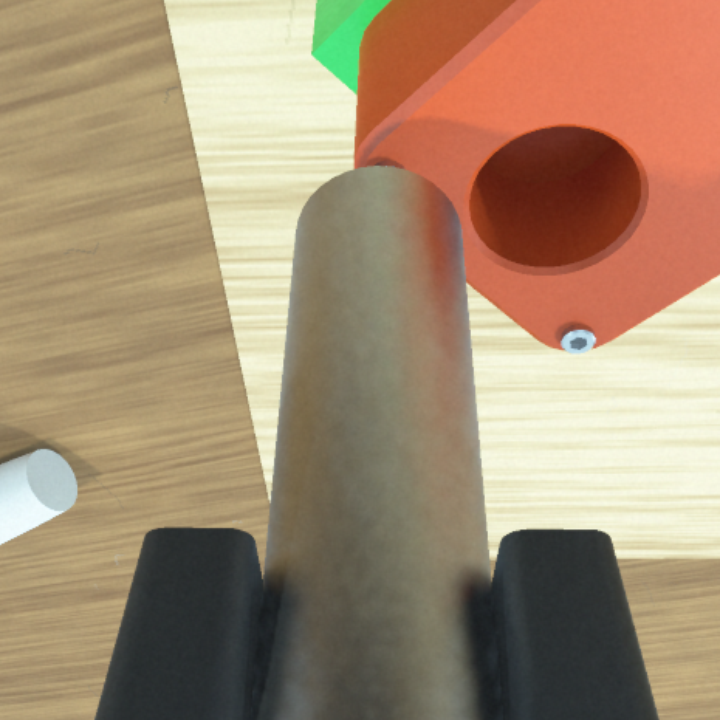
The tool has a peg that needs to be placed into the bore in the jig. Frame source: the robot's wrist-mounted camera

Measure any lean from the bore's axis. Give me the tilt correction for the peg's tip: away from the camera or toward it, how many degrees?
Toward the camera, 6°

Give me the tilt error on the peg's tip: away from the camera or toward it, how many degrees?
Away from the camera, 6°

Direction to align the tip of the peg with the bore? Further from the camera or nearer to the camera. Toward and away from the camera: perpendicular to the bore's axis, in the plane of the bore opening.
Further

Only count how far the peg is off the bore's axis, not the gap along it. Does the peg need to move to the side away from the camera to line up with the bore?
Yes

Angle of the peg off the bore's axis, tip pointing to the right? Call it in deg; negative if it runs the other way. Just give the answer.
-2

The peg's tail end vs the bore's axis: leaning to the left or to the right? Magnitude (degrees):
2 degrees right
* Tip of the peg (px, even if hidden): (378, 232)
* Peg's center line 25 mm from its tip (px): (378, 371)
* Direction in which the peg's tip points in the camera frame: [0.01, -0.76, 0.65]
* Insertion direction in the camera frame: [0.02, -0.82, 0.57]
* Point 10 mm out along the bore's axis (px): (561, 257)
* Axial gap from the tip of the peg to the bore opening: 12.6 mm
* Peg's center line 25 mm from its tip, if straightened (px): (374, 388)
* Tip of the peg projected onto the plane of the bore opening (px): (380, 166)
